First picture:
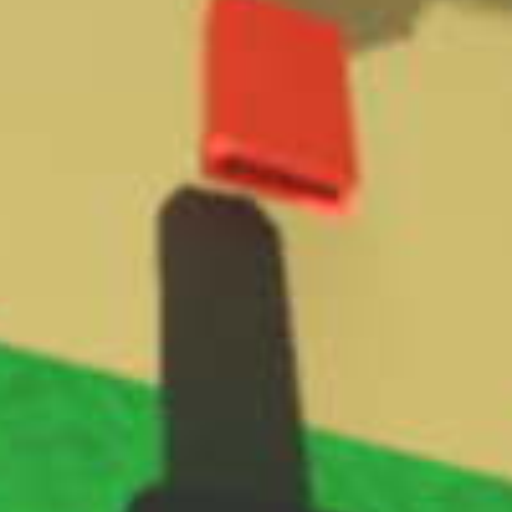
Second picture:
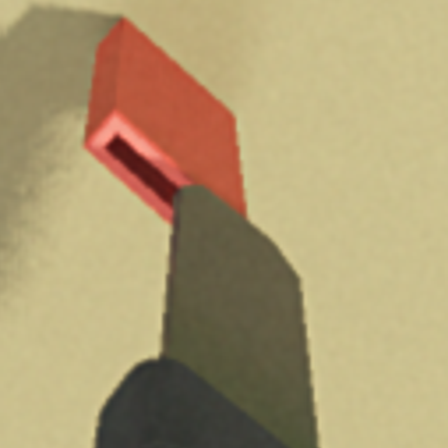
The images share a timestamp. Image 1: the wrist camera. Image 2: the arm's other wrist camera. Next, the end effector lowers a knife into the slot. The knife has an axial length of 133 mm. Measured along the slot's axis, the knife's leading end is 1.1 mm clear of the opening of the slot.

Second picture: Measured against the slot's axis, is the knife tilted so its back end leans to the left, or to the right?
left
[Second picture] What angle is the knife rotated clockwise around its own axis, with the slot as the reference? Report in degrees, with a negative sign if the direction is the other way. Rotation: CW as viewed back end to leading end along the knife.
-4
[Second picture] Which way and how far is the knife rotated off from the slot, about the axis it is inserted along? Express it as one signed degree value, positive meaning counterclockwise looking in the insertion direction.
+4°
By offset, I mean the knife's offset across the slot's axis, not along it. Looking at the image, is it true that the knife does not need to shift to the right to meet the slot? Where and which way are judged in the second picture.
Yes
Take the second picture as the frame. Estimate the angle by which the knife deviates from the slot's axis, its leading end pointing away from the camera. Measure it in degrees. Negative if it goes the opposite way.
1
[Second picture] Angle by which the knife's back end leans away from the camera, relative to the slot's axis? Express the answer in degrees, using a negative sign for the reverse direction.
-1
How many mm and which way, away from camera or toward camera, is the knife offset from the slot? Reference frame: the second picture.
2.7 mm away from the camera.
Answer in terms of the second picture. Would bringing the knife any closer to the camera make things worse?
No
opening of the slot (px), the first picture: (280, 180)
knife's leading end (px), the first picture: (217, 192)
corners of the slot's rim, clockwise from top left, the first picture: (221, 152), (344, 190), (338, 208), (215, 170)
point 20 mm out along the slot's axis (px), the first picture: (284, 259)
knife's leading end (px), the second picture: (236, 215)
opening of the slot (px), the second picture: (165, 189)
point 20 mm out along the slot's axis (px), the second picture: (165, 249)
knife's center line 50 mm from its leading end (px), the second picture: (239, 385)
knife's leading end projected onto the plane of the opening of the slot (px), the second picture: (236, 212)
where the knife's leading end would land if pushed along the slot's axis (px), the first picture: (217, 188)
